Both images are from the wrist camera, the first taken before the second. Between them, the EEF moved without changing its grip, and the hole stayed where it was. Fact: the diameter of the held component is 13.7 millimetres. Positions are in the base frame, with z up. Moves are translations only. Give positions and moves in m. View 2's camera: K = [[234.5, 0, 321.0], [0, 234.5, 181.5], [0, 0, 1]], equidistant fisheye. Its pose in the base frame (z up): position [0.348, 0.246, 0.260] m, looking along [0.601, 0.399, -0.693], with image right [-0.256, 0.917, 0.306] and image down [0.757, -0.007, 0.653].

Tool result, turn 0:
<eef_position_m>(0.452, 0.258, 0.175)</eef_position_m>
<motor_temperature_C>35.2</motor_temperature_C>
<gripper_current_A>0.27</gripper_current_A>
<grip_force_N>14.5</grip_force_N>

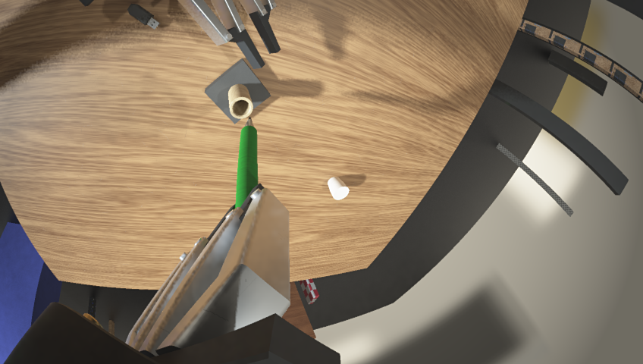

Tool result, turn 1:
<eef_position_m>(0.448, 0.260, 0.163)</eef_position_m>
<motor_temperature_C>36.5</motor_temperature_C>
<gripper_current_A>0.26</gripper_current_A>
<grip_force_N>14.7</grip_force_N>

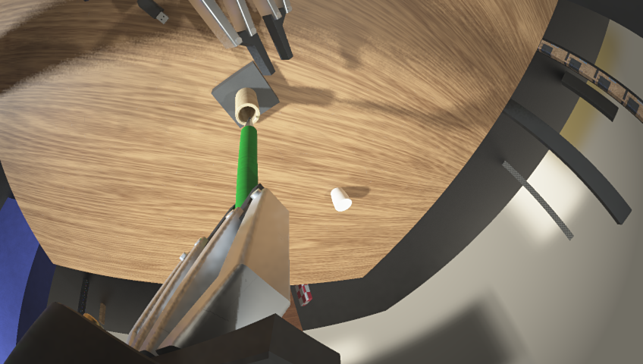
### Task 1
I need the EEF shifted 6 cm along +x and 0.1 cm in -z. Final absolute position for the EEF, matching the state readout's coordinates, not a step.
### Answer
(0.508, 0.260, 0.162)

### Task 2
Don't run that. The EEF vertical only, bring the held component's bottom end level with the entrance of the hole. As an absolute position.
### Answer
(0.448, 0.260, 0.161)
